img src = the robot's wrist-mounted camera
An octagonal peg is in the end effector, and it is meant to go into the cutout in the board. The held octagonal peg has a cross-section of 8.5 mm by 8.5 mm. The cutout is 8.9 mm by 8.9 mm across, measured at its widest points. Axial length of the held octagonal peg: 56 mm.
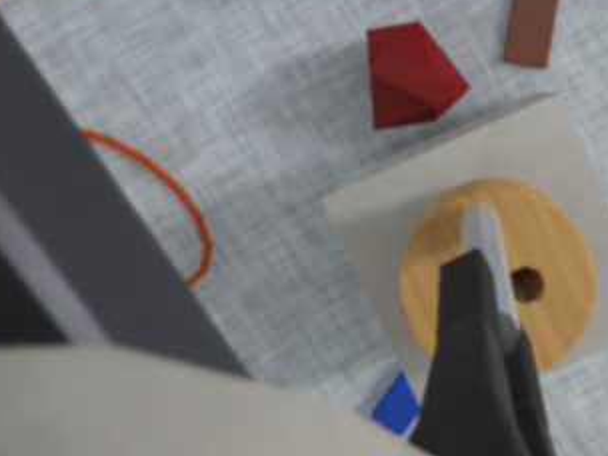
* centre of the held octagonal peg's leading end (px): (479, 220)
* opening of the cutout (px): (525, 285)
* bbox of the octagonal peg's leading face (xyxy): [461, 202, 498, 237]
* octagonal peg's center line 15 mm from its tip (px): (482, 243)
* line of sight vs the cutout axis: 16°
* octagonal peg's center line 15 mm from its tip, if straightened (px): (481, 232)
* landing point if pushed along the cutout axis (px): (479, 218)
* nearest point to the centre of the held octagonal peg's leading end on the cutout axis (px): (526, 289)
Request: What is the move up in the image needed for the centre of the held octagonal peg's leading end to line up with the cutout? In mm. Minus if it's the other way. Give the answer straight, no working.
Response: -16.8
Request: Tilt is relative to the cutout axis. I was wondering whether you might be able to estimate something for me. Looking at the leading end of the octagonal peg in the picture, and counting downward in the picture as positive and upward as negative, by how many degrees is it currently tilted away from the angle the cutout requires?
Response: -9°
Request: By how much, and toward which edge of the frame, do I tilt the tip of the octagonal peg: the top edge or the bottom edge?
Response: 9° toward the bottom edge
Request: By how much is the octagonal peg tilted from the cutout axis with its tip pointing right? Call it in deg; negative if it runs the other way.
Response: -1
